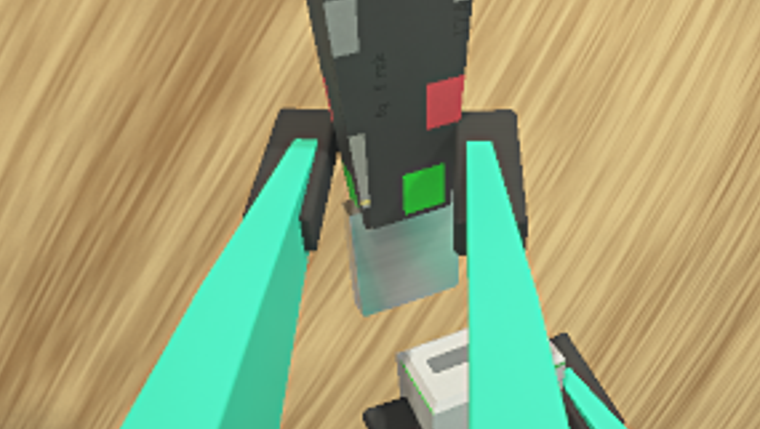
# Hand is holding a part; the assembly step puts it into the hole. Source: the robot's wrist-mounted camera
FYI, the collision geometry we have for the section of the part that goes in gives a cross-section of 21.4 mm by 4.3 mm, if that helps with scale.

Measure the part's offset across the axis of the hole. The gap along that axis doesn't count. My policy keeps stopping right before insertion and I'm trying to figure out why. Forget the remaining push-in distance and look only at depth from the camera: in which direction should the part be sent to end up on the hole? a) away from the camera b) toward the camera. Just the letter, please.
a

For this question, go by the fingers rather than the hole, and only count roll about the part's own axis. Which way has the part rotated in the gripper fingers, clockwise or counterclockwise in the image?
Counterclockwise

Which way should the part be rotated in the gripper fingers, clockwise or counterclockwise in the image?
Clockwise

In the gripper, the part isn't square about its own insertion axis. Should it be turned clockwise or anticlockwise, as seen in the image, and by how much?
clockwise, 27°

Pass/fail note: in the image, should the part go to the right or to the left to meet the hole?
To the right

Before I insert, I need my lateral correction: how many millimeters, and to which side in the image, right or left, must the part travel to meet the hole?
13.6 mm, right

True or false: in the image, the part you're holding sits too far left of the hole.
True
